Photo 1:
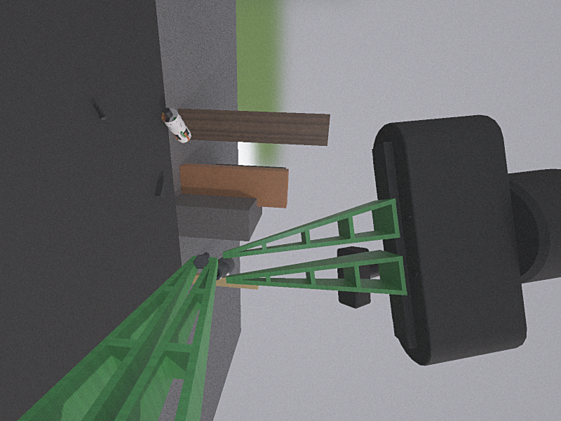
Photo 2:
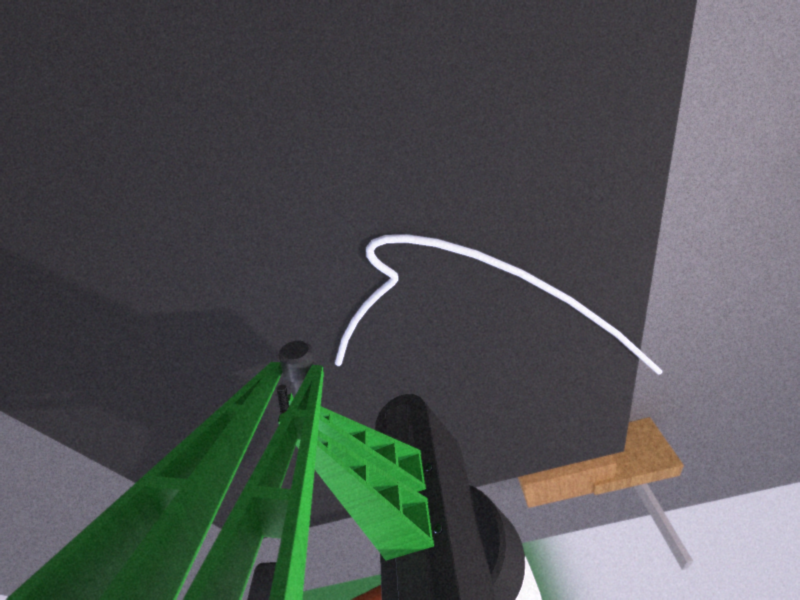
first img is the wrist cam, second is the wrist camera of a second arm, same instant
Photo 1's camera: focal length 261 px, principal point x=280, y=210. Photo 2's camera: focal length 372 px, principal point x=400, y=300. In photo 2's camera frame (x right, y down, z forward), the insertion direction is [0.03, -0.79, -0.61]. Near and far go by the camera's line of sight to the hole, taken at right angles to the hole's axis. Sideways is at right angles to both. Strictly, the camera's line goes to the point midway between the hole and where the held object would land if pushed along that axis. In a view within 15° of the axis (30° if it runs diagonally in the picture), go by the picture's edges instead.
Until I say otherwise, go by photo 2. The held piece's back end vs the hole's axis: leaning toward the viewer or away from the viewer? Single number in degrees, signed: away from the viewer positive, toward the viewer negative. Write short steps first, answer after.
Tip at x=281, y=387
10 mm back along its center line: x=284, y=406
If it were straight, that would be at x=285, y=402
The difference has a component of 3.6 px toward the viewer
At about 1.93 px/mm, that's 3.6 / 1.93 = 1.9 mm
Its back end leans asin(1.9 / 10) = 11° that way, so its tip points away from the viewer
Answer: -11
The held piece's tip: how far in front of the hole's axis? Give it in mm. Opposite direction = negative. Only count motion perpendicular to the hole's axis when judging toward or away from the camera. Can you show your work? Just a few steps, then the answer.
Photo 2: tip at x=281, y=387, hole at x=303, y=393
Photo 1: tip at x=206, y=255, hole at x=215, y=273
Let g be the gap along the axis, d the offset away from photo 2's camera, and s the offset to the right in photo 2
s ≈ -7.6 mm
In photo 2 it looks -4.4 mm out along the axis: 0.64 g - 0.77 d - 0.03 s = -4.4
In photo 1 it looks -1.3 mm out along the axis: 0.35 g + 0.51 d + 0.78 s = -1.3
Solving: g = 2.0 mm, d = 7.7 mm
Answer: -7.7
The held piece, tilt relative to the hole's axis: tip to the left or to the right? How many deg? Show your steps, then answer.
Tip at x=281, y=387
10 mm back along its center line: x=284, y=406
If it were straight, that would be at x=285, y=402
The difference has a component of 1.5 px to the left
At about 2.57 px/mm, that's 1.5 / 2.57 = 0.6 mm
Its back end leans asin(0.6 / 10) = 3° that way, so its tip points to the right
Answer: Right, 3 degrees
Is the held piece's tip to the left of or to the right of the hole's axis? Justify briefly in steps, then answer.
Tip at x=281, y=387, hole at x=303, y=393
Gap along the axis ≈ 2.0 mm
Pushed straight in, it lands at x=280, y=384
Its miss has a component of 20.6 px to the left
Scale that way ≈ 2.69 px/mm
Offset = 20.6 / 2.69 = 7.7 mm
Answer: Left
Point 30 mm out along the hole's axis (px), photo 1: x=194, y=288
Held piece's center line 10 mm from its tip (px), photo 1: x=203, y=259
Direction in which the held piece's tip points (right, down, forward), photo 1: [-0.14, 0.01, 0.99]
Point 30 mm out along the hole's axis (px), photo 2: x=312, y=436
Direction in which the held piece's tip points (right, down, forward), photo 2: [0.02, -0.89, -0.45]
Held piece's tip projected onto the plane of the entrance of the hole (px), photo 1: x=207, y=255
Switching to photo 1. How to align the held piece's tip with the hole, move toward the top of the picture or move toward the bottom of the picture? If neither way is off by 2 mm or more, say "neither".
Down
